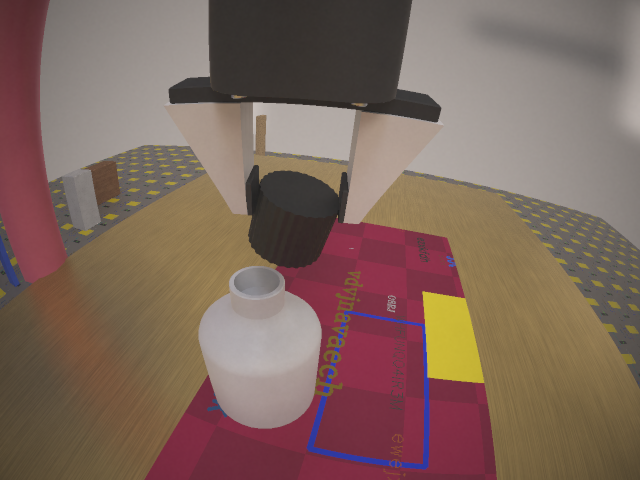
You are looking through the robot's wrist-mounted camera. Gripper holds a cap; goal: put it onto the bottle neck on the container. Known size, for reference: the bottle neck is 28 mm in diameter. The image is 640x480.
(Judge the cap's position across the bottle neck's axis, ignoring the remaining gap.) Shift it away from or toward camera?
Away
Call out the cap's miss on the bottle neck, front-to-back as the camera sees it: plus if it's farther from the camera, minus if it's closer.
-2.9 mm
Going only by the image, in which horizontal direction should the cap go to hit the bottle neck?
Leftward
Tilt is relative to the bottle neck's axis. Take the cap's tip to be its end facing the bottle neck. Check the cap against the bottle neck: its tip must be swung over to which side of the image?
Right
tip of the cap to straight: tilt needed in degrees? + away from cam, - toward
-12°
